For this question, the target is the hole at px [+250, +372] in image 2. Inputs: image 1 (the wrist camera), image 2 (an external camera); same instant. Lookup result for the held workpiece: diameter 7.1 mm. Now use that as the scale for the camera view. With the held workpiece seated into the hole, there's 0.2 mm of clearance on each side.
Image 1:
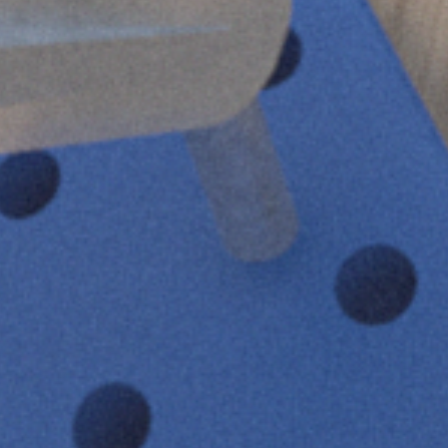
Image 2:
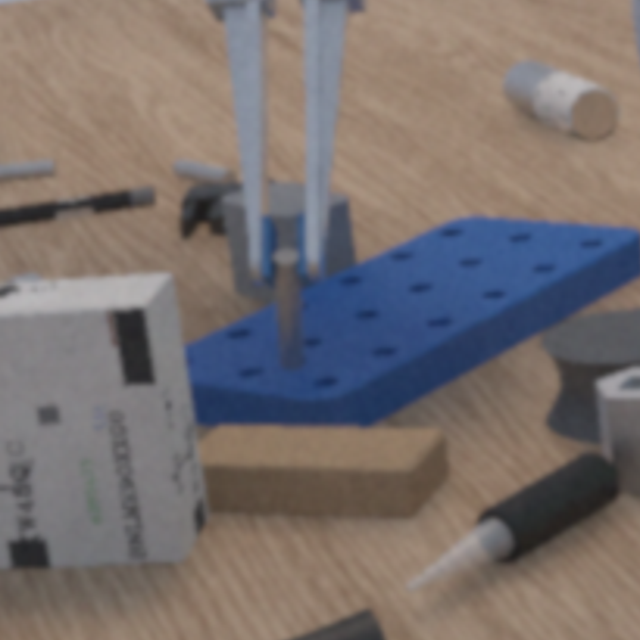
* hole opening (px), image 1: [375, 284]

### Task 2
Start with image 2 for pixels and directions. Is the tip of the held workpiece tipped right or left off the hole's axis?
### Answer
left
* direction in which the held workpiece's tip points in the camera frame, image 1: [0.20, 0.72, 0.67]
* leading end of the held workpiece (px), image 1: [260, 230]
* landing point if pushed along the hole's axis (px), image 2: [293, 367]
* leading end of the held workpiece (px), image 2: [292, 363]
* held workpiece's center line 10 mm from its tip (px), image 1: [235, 158]

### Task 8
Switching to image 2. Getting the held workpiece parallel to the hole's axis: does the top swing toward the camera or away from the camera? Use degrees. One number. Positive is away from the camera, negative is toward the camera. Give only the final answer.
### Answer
+18
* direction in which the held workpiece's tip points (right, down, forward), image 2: [0.05, 0.82, 0.57]
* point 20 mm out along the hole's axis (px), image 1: [313, 200]

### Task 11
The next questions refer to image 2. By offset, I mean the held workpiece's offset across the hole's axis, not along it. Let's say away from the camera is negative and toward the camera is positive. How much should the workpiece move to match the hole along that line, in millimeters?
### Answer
-1 mm

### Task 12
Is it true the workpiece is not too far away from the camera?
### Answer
Yes
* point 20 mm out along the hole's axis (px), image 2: [240, 303]
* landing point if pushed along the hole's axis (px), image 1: [264, 235]
